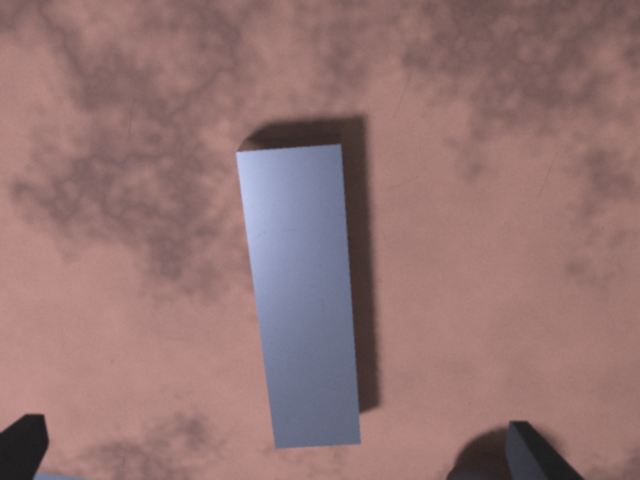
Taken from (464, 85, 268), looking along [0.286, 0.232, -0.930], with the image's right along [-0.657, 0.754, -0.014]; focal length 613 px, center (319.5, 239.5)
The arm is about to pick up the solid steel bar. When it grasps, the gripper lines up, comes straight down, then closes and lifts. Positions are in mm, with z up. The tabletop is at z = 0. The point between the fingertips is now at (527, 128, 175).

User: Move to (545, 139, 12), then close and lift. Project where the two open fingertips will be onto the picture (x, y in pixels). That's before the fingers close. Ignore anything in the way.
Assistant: (203, 226) and (395, 229)

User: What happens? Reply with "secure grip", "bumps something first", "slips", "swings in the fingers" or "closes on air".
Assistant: swings in the fingers

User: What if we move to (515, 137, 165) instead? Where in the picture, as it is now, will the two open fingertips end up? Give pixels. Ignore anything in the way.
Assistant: (141, 383) and (573, 389)
